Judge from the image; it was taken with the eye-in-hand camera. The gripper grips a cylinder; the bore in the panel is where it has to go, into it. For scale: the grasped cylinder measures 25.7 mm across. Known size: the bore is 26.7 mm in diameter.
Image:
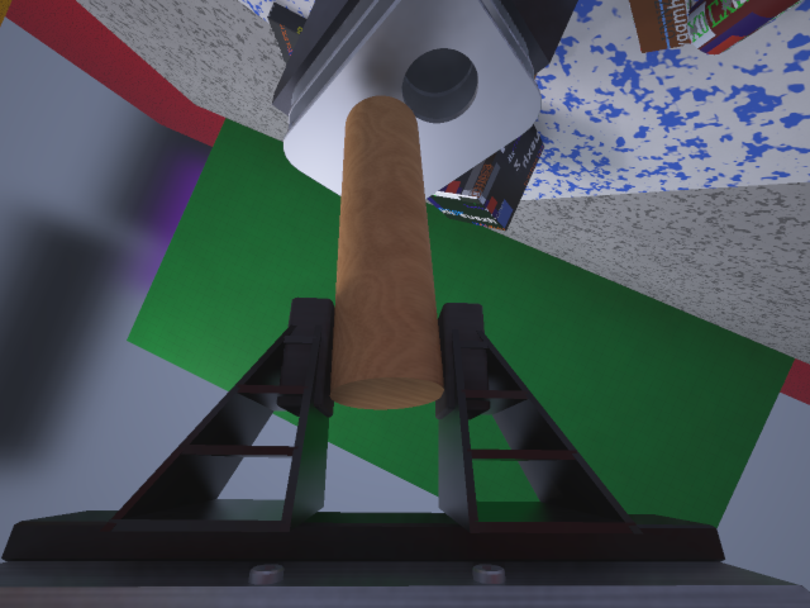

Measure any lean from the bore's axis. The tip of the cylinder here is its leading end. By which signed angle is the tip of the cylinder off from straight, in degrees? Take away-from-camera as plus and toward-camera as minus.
+2.8°
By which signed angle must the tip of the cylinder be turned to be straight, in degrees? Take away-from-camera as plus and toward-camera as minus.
-2.8°
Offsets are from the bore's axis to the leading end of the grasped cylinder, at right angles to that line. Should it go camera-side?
Yes.
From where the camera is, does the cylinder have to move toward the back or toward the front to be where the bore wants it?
front
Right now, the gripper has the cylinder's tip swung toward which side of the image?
Left
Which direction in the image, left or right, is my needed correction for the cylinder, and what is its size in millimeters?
Right, 20.9 mm
